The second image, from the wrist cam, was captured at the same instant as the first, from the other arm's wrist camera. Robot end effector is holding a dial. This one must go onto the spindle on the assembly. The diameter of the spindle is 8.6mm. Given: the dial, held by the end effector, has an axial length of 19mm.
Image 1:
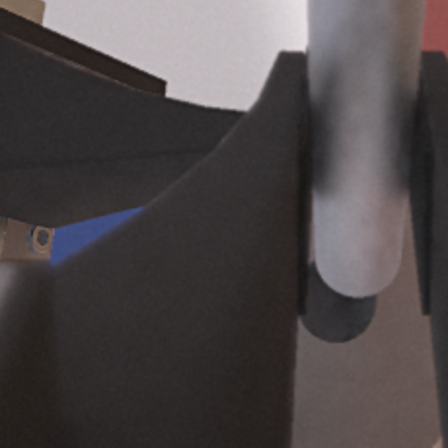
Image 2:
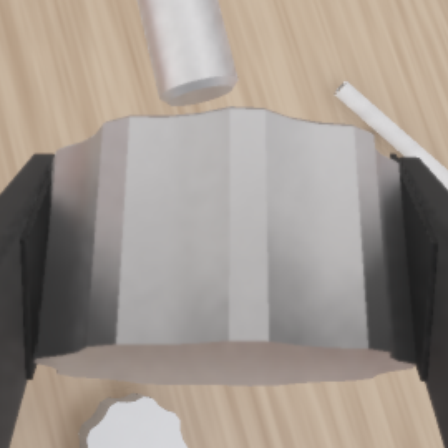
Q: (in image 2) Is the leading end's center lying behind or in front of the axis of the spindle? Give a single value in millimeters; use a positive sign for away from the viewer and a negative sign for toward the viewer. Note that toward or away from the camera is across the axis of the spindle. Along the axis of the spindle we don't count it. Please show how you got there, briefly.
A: Image 2: leading end at x=225, y=168, spindle at x=200, y=96
Image 1: leading end at x=336, y=297, spindle at x=357, y=257
Let g be the gap along the axis, d the offset away from image 2's camera, and s the offset to the right in image 2
s ≈ 0.8 mm
In image 2 it looks 7.6 mm out along the axis: 0.98 g + 0.21 d = 7.6
In image 1 it looks -2.2 mm across the axis (right is positive): 1.0 d - 0.03 s = -2.2
Solving: g = 8.2 mm, d = -2.2 mm
Answer: -2.2
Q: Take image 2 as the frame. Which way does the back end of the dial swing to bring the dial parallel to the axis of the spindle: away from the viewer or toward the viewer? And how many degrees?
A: Away, 11 degrees
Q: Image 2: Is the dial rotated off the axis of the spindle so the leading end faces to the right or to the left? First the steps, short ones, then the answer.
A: Leading end at x=225, y=168
10 mm back along its center line: x=225, y=270
If it were straight, that would be at x=250, y=269
The difference has a component of 24.5 px to the left
At about 10.45 px/mm, that's 24.5 / 10.45 = 2.3 mm
Its back end leans asin(2.3 / 10) = 13° that way, so its leading end points to the right
Answer: Right
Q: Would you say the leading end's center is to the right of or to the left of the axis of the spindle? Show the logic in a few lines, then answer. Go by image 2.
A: Leading end at x=225, y=168, spindle at x=200, y=96
Gap along the axis ≈ 8.2 mm
Pushed straight on, it lands at x=206, y=90
Its miss has a component of 7.6 px to the right
Scale that way ≈ 9.63 px/mm
Offset = 7.6 / 9.63 = 0.8 mm
Answer: Right
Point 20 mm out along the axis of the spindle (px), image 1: x=355, y=334
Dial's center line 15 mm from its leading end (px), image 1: x=314, y=315
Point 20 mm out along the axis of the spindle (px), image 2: x=247, y=290
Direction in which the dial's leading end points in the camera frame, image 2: [0.00, -0.88, 0.47]
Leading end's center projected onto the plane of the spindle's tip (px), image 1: x=336, y=263
